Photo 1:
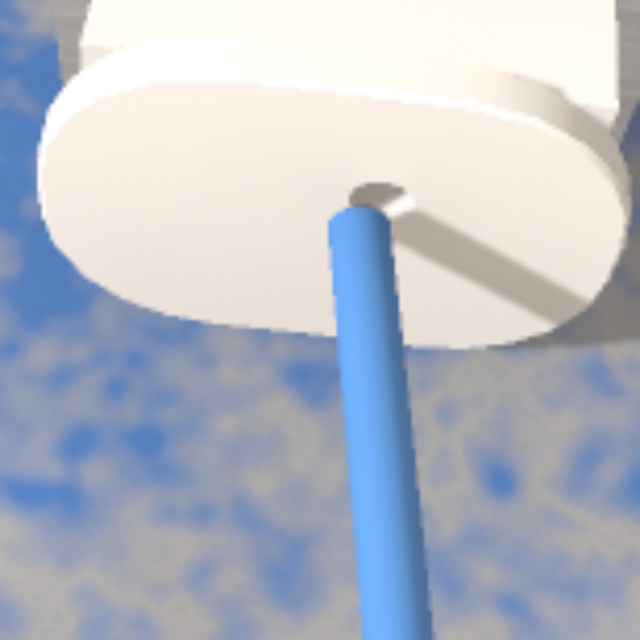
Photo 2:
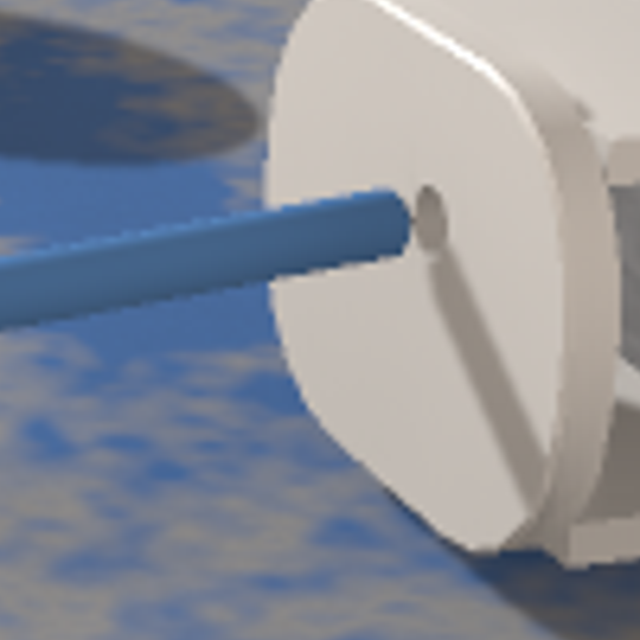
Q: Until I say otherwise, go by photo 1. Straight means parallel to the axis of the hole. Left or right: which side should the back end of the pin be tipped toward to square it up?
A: Left
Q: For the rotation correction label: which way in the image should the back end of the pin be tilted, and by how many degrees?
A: Left, 9°
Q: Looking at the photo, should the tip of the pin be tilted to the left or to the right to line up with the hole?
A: To the right.
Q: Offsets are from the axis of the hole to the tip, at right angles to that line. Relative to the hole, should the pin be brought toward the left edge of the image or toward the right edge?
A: It should be brought toward the right edge.
